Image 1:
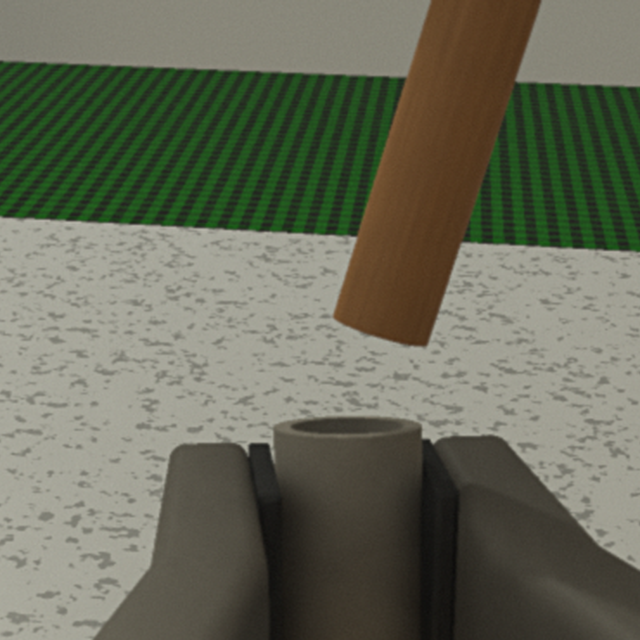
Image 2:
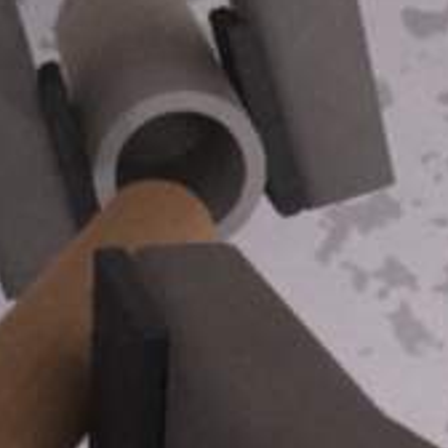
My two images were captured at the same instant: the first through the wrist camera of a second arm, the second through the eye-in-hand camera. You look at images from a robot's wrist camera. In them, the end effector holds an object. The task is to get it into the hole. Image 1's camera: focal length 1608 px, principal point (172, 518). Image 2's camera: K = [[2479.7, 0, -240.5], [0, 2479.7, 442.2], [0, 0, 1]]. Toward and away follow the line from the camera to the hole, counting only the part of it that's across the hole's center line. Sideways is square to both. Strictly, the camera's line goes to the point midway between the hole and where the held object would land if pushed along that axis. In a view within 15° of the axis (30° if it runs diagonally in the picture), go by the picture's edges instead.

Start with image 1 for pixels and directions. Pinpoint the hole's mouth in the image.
(347, 425)

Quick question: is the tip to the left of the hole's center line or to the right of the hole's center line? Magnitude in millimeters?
right, 3.1 mm

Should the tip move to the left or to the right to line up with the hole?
left

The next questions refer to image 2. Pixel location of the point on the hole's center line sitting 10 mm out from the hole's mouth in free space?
(193, 208)

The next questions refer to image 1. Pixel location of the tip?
(380, 330)

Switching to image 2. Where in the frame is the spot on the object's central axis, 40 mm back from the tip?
(23, 399)

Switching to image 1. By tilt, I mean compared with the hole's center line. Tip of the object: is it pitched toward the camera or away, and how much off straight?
Away, 4°

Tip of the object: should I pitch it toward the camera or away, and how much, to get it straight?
Toward, 4°

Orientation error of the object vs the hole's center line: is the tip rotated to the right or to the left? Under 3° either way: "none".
left

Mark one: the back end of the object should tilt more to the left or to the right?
left

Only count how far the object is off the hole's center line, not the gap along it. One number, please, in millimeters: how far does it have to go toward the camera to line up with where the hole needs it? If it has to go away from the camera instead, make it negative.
+2.2 mm

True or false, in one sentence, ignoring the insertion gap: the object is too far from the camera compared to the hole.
True, it is too far from the camera.

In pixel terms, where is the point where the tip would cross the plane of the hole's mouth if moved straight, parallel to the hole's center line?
(380, 422)

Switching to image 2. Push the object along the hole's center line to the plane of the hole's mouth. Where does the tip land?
(146, 206)

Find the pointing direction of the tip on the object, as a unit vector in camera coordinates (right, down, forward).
[0.36, -0.34, 0.87]

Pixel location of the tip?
(156, 237)

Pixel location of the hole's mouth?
(180, 174)

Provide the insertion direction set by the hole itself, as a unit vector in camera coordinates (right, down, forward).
[0.05, -0.37, 0.93]

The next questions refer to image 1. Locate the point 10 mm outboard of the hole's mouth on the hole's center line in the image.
(346, 321)
